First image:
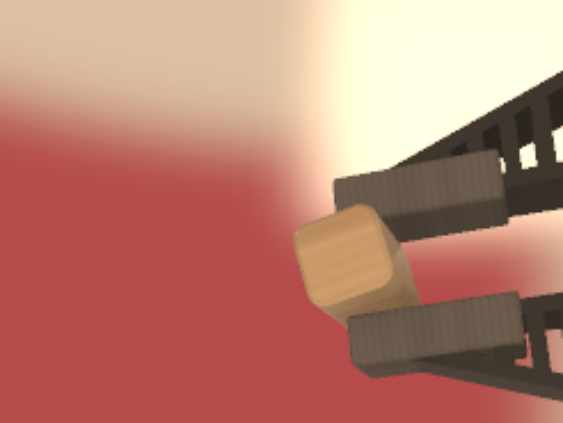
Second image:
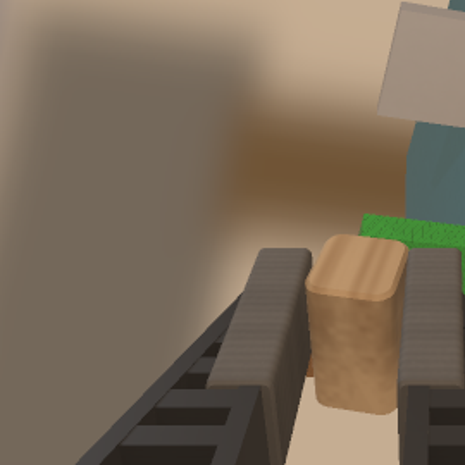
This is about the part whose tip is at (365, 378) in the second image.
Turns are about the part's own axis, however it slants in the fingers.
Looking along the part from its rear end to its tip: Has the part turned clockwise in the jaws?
Yes
